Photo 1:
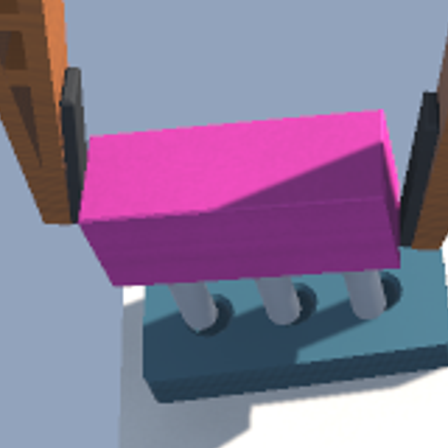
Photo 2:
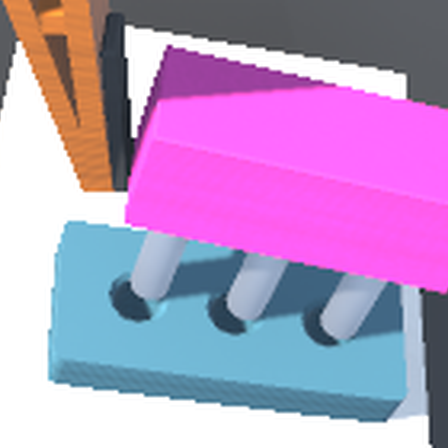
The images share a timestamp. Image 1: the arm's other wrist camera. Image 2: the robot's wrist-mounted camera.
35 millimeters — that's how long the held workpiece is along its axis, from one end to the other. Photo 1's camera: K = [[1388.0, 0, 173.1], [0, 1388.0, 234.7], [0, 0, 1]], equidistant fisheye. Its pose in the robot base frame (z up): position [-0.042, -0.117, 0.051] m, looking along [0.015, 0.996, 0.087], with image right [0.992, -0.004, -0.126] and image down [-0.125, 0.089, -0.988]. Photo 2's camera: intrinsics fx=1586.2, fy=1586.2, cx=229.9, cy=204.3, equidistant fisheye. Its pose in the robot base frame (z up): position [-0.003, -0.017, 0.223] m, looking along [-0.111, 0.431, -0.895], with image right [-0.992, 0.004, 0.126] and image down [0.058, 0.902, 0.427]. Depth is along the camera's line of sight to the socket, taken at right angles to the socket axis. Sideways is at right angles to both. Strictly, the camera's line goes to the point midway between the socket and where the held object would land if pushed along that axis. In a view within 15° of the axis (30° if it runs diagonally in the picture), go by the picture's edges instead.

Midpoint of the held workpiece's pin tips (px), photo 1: (284, 310)
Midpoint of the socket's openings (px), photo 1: (292, 303)
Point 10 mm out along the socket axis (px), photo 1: (278, 265)
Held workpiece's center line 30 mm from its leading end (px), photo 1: (239, 189)
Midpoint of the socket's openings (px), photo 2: (235, 310)
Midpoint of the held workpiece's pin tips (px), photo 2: (245, 303)
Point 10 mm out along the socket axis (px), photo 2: (257, 268)
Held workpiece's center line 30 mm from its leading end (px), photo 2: (317, 157)
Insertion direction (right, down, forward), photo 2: [-0.25, 0.54, 0.80]
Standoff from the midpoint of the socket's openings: 0.3 mm
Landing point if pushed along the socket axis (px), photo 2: (244, 304)
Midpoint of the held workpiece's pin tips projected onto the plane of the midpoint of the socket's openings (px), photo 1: (284, 311)
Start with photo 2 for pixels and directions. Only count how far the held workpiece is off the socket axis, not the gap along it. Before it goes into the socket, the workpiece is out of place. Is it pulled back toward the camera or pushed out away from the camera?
Pushed out
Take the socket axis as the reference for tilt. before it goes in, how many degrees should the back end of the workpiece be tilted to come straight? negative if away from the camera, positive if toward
+2°
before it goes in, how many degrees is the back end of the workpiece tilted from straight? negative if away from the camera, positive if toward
-2°
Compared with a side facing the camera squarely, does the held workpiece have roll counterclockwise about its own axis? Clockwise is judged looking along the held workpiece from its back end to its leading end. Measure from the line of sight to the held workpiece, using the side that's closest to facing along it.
Yes
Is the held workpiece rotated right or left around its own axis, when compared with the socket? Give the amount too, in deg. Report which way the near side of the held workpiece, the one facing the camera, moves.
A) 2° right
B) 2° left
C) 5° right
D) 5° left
D
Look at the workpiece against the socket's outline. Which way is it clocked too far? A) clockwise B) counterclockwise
A
